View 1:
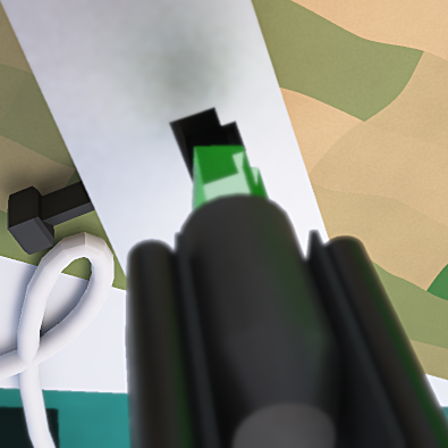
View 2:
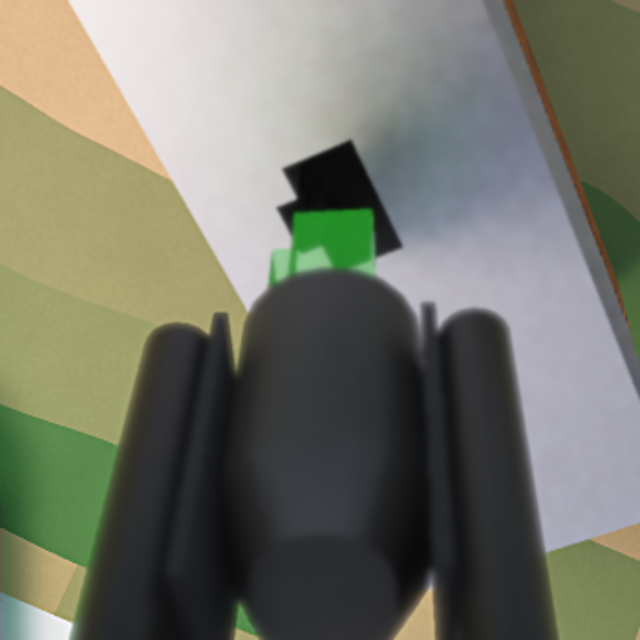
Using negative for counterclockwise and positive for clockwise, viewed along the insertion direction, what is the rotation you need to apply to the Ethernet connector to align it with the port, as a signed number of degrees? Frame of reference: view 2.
-21°
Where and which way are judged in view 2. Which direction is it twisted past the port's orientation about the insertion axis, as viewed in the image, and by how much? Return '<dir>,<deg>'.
clockwise,21
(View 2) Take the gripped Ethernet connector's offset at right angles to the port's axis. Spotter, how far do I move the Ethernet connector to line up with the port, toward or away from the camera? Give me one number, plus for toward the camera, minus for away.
+0.8 mm
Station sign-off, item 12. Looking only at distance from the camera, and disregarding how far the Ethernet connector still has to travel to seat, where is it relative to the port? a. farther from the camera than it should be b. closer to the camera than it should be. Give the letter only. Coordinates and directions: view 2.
a
